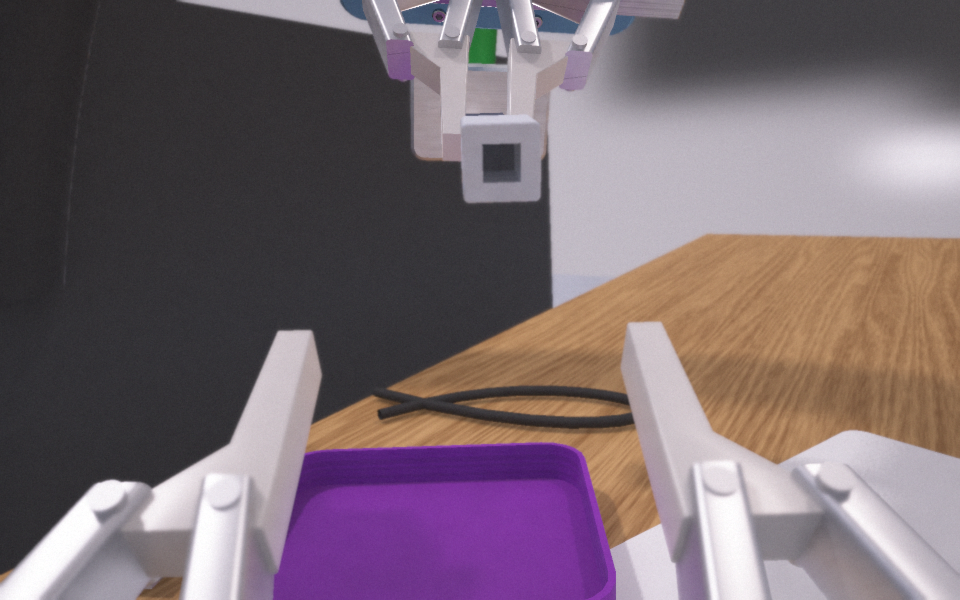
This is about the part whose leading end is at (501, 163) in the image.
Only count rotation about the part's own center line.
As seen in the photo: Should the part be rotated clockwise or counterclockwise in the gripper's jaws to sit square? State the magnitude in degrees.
Clockwise, 5°

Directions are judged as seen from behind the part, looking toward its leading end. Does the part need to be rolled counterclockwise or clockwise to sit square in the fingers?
Counterclockwise
